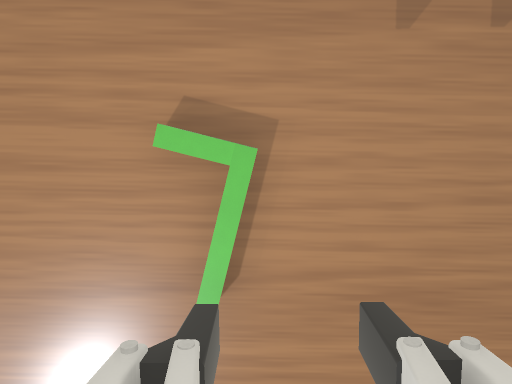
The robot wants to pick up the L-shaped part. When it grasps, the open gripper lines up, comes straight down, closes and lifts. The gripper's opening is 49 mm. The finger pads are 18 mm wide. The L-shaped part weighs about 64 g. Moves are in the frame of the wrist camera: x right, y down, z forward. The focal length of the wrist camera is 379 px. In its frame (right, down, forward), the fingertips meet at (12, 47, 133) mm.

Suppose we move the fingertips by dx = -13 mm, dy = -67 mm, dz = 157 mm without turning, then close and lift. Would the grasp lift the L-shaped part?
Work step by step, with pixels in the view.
Open fingertips: (221, 167) and (285, 166)
Their height above the table: 2 mm
Way in: a finger hits the L-shaped part at (218, 157).
Answer: No
